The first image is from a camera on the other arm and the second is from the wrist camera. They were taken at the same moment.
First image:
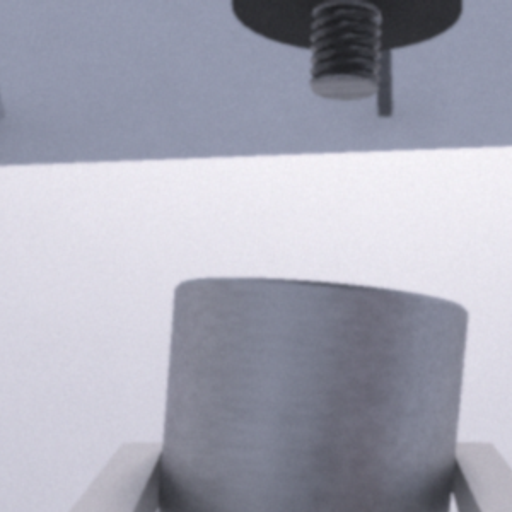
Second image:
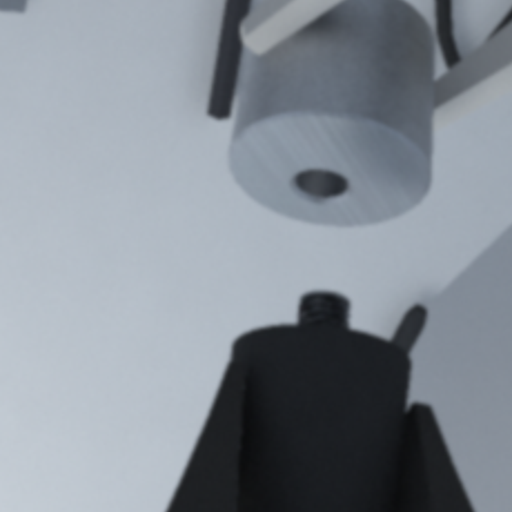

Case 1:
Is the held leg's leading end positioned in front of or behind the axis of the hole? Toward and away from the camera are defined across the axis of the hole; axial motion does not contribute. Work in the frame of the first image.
in front
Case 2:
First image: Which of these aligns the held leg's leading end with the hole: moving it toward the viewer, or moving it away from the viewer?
away
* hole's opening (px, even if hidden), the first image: (302, 299)
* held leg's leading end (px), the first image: (344, 90)
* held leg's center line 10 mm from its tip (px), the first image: (346, 17)
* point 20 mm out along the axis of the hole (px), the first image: (313, 163)
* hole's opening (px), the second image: (321, 187)
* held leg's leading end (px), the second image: (325, 300)
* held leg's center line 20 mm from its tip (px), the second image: (316, 411)
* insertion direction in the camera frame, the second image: [0.13, -0.75, 0.65]
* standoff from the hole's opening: 2.9 cm
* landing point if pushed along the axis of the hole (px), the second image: (339, 170)
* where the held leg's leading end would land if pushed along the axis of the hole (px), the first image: (326, 296)
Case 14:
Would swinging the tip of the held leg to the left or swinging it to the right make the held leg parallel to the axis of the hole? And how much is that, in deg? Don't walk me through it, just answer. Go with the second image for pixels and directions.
2° right
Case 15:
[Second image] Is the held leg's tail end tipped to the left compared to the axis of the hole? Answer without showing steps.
no
